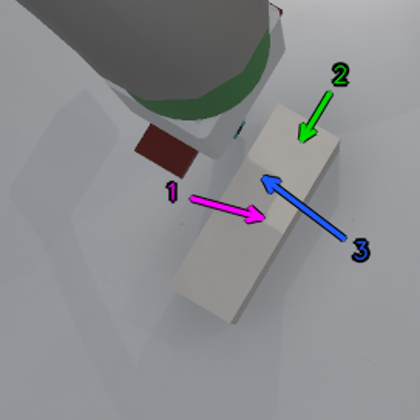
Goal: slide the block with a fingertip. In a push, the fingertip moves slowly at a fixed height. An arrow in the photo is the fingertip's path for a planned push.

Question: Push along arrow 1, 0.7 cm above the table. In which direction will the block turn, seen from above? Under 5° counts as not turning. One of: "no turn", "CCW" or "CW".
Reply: no turn
